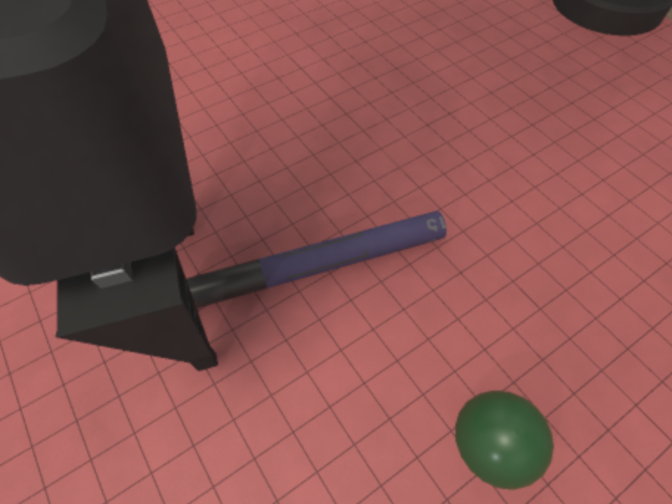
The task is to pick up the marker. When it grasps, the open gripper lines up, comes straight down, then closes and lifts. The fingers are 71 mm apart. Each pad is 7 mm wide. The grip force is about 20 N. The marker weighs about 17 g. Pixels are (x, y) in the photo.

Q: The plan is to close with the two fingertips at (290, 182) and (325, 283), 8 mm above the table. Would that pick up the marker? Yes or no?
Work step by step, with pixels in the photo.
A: Way in: clear.
The fingers overlap it by 8 mm from their tips.
Width at the pads: 15 mm
Once gripped, the pads press on it head-on.
Weight: about 17 g
Center of mass: (318, 258), 0 mm horizontally from the middle of where it's gripped
The pads can hold that.
Answer: Yes
